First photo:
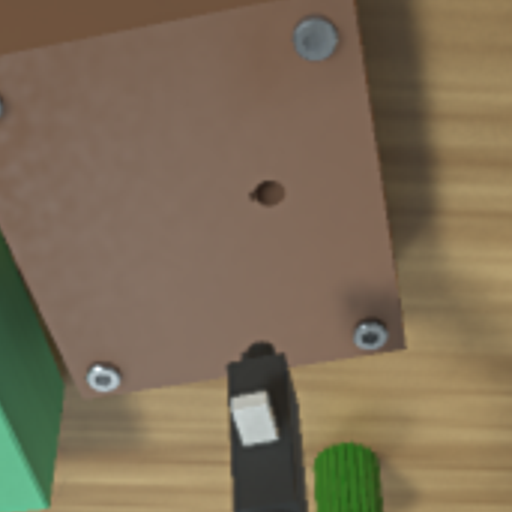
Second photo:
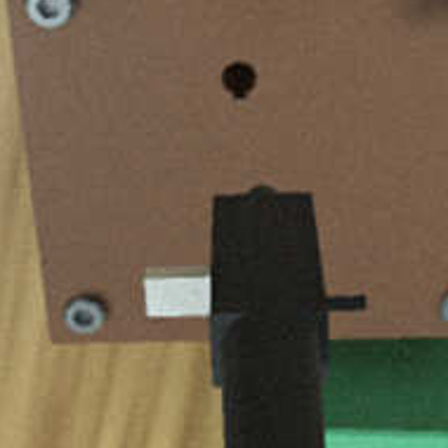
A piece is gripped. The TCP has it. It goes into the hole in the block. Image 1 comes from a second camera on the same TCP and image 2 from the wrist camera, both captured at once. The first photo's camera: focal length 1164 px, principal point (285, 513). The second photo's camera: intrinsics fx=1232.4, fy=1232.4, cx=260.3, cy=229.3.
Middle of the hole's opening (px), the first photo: (269, 194)
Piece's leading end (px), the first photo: (261, 351)
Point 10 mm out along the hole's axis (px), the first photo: (271, 239)
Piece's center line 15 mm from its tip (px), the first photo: (267, 438)
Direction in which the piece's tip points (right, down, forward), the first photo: [-0.06, -0.80, 0.60]
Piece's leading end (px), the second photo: (261, 200)
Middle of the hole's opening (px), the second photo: (239, 78)
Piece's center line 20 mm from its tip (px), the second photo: (266, 295)
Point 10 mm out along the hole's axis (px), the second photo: (237, 110)
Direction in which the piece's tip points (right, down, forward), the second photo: [-0.02, -0.46, 0.89]
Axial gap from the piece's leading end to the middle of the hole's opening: 29 mm
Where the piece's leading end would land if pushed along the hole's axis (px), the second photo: (262, 94)
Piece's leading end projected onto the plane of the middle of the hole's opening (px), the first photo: (259, 212)
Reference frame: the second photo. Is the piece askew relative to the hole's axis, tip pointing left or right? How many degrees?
1 degree left
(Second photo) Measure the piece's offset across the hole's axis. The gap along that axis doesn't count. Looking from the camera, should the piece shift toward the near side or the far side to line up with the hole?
Near side
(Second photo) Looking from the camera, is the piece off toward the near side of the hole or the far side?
Far side
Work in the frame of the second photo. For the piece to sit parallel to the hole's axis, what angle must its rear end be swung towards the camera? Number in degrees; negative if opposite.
-2
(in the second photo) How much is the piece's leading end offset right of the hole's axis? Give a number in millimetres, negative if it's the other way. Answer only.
+3
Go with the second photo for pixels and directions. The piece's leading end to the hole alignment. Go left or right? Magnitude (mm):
3 mm left
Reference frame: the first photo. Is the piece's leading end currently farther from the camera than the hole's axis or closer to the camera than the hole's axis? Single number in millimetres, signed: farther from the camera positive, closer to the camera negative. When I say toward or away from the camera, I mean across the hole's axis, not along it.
+3
